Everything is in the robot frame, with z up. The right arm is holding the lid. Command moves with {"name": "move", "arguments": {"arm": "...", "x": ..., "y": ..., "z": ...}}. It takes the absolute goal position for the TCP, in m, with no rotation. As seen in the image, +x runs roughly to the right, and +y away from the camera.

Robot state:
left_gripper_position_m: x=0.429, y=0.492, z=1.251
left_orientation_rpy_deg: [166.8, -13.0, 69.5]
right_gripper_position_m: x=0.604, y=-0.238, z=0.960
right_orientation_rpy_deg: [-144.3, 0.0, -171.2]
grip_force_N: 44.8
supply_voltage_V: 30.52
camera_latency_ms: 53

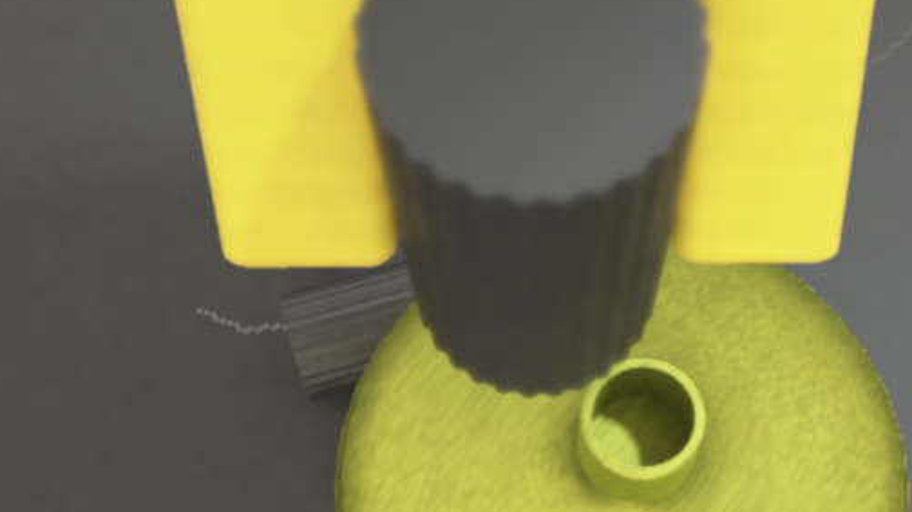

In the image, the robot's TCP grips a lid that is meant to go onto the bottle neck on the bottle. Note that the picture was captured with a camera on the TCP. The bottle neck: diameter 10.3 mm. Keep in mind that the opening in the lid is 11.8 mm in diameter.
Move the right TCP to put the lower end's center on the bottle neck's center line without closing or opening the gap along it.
{"name": "move", "arguments": {"arm": "right", "x": 0.613, "y": -0.239, "z": 0.960}}
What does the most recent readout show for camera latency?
53 ms
